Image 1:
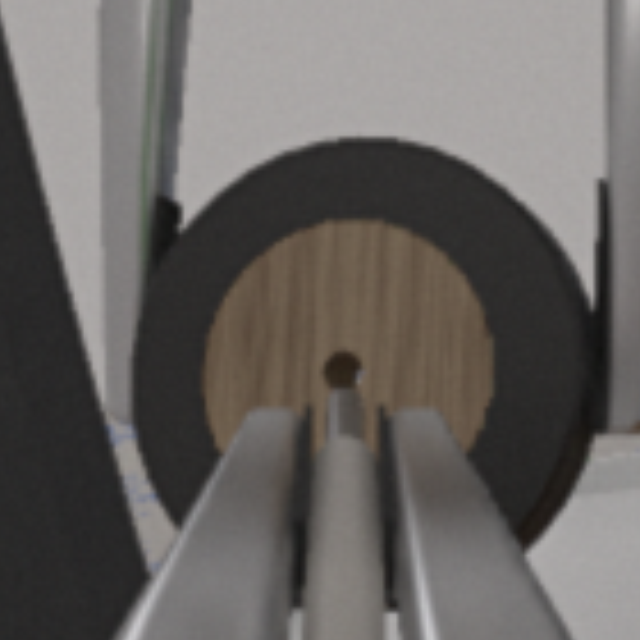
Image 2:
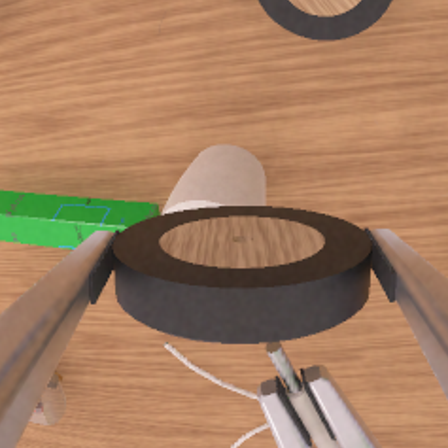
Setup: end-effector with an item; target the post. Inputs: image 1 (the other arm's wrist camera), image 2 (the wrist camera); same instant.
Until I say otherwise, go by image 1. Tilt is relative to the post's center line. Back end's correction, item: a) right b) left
b

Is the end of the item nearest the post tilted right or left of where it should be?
left

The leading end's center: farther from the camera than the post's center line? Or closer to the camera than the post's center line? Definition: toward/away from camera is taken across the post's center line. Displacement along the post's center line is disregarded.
Farther

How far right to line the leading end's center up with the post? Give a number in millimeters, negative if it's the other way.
0

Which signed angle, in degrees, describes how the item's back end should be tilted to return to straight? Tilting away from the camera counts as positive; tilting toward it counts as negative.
-23.0°

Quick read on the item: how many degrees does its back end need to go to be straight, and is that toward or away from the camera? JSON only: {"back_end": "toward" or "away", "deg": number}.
{"back_end": "toward", "deg": 23.0}
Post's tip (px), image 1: [345, 405]
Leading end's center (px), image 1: [342, 371]
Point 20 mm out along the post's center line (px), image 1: [345, 356]
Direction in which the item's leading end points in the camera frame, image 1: [-0.36, -0.25, -0.90]
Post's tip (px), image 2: [273, 346]
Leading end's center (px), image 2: [242, 288]
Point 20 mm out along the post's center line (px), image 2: [245, 296]
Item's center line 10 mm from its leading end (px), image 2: [242, 248]
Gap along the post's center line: 21 mm
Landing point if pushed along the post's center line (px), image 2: [270, 340]
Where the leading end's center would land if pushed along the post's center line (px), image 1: [342, 424]

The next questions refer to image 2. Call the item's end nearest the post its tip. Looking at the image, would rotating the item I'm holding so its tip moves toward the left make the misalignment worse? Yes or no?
Yes
